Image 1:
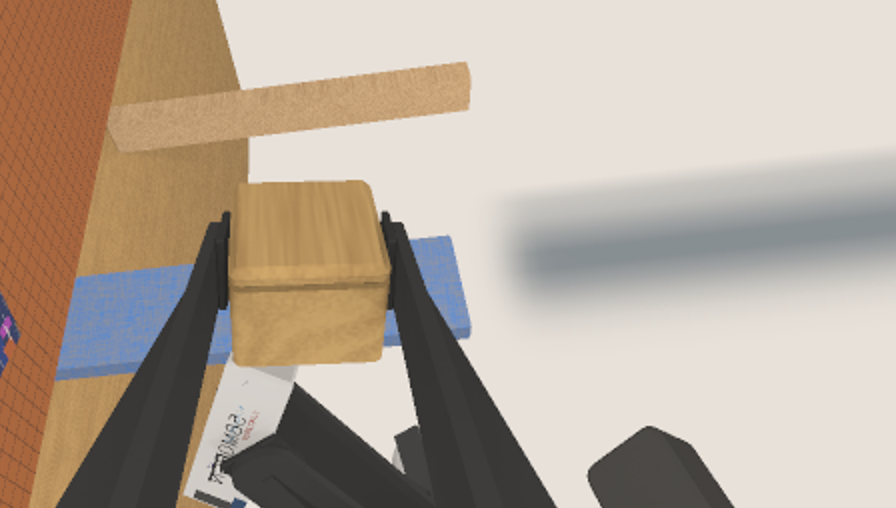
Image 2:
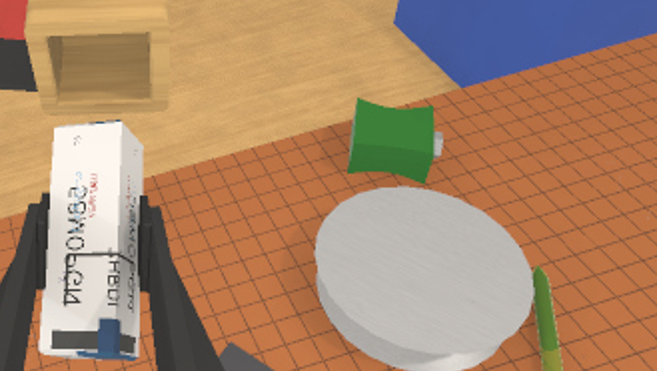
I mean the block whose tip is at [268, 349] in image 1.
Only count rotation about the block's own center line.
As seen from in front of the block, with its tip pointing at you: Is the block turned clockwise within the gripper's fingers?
Yes
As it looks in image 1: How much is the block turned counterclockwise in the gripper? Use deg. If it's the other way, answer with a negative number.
-21
